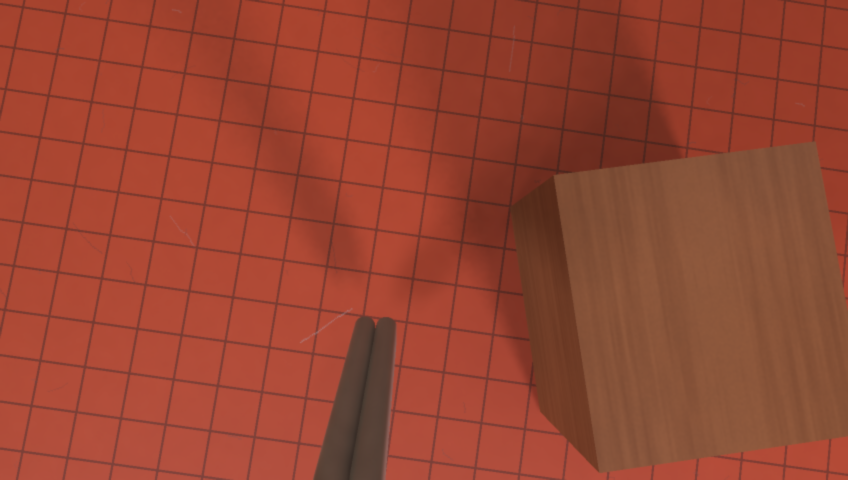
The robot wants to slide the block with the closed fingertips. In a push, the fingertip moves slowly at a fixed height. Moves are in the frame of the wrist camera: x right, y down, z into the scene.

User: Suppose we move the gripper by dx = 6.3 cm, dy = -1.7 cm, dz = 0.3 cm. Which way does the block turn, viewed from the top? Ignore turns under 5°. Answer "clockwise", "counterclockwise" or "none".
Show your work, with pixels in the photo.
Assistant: The push goes from (376, 332) to (591, 272).
In the photo, it goes mostly right.
The center of mass is at (655, 298). Projected to the push's height, it's at (633, 296).
The push's line passes above the center of mass.
Pushing right, above the center of mass, turns it clockwise.
Answer: clockwise
